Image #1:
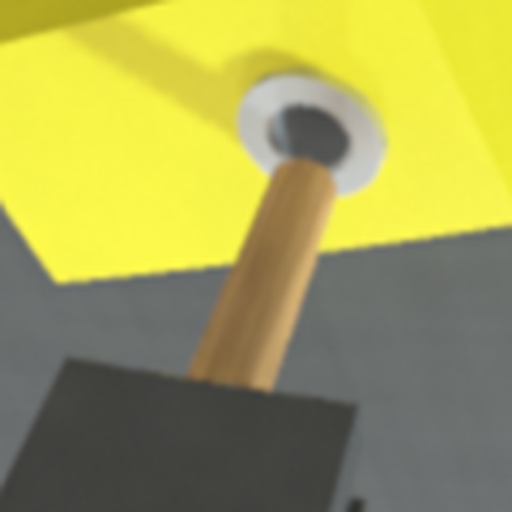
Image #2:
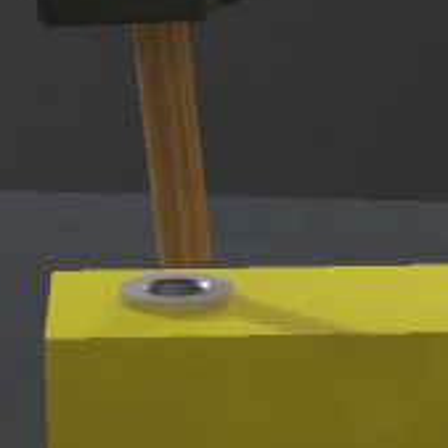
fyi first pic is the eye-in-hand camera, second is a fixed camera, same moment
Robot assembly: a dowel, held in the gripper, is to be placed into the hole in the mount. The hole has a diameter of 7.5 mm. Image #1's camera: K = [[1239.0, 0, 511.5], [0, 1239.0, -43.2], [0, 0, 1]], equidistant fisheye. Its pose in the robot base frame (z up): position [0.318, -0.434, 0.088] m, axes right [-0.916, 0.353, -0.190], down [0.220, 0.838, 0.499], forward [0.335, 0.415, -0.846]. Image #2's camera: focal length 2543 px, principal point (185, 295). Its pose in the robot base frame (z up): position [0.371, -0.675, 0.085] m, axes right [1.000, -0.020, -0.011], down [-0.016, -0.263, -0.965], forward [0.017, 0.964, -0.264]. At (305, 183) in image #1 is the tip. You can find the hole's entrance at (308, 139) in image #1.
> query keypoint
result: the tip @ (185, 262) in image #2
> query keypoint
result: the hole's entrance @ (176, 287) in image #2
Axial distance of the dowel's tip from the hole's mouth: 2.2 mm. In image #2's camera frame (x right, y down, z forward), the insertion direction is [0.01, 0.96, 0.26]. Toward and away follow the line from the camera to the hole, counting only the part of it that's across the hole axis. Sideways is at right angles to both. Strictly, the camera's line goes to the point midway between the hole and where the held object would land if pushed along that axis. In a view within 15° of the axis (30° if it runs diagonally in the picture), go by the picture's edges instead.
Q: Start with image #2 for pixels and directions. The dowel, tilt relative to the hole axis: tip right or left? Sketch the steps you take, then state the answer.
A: Tip at (185, 262)
20 mm back along its center line: (168, 102)
If it were straight, that would be at (183, 101)
The difference has a component of 15.5 px left
At about 8.4 px/mm, that's 15.5 / 8.4 = 1.8 mm
Its rear end leans asin(1.8 / 20) = 5° that way, so its tip points right
=> Right

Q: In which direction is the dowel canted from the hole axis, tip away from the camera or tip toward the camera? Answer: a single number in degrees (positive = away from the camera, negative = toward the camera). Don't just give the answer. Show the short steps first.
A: If it were straight, the dowel would be seen about 75° from end-on
It's seen about 75° from end-on
Its rear end leans 75 - 75 = 0°
=> 0

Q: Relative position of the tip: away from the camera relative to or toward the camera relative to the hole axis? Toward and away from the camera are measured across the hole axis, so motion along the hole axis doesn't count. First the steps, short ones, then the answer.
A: Image #2: tip at (185, 262), hole at (176, 287)
Image #1: tip at (305, 183), hole at (308, 139)
Let g be the gap along the axis, d the offset away from image #2's camera, and s the offset to the right in image #2
s ≈ 1.2 mm
In image #2 it looks 3.0 mm out along the axis: 0.97 g + 0.26 d = 3.0
In image #1 it looks 1.5 mm across the axis (right is positive): 0.72 d - 0.69 s = 1.5
Solving: g = 2.2 mm, d = 3.2 mm
=> Away
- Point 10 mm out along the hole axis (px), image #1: (272, 211)
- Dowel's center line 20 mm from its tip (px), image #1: (245, 337)
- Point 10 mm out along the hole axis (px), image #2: (175, 206)
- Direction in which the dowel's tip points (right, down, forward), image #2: [0.10, 0.96, 0.27]
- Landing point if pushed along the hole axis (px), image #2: (186, 280)
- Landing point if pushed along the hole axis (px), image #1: (312, 168)

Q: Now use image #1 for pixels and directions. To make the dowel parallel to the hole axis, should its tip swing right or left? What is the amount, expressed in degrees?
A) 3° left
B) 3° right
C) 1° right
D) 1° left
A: B

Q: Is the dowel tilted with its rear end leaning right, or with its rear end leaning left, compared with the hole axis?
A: Right
